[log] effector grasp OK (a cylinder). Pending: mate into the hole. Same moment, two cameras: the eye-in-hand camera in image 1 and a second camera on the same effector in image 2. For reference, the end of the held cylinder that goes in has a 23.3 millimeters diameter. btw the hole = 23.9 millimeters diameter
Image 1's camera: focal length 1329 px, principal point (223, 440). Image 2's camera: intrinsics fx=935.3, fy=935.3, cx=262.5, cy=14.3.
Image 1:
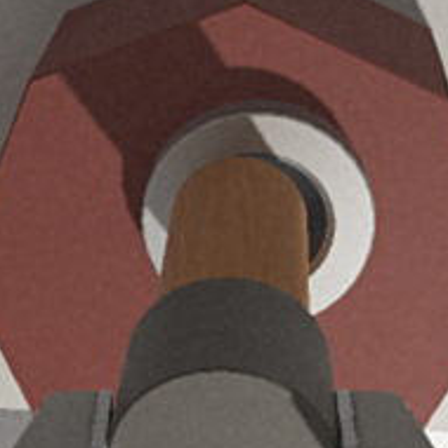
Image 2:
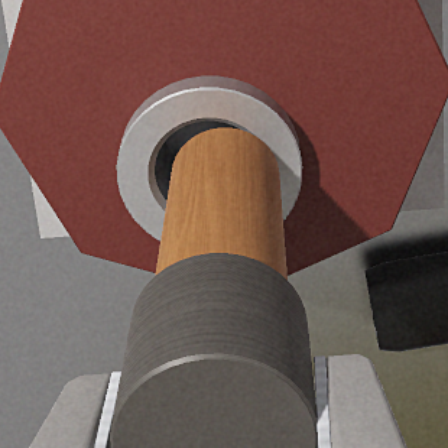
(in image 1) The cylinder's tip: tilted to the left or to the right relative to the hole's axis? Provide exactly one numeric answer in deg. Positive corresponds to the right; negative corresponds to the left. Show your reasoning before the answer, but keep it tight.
Tip at (238, 221)
50 mm back along its center line: (228, 363)
If it were straight, that would be at (226, 362)
The difference has a component of 2.2 px to the right
At about 7.16 px/mm, that's 2.2 / 7.16 = 0.3 mm
Its tail end leans asin(0.3 / 50) = 0° that way
Answer: 0
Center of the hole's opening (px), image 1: (257, 226)
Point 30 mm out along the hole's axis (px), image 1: (253, 304)
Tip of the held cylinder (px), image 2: (225, 177)
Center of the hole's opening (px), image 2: (209, 174)
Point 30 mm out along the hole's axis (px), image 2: (204, 250)
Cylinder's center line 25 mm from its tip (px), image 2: (222, 239)
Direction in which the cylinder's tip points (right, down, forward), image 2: [-0.02, -0.31, 0.95]
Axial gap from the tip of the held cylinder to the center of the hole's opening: 0.2 mm
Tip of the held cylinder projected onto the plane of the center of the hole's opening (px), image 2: (225, 176)
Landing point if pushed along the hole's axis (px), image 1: (238, 220)
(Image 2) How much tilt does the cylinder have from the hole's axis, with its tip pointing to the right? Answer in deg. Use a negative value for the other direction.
0
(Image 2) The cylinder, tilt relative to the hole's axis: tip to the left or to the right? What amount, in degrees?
0°
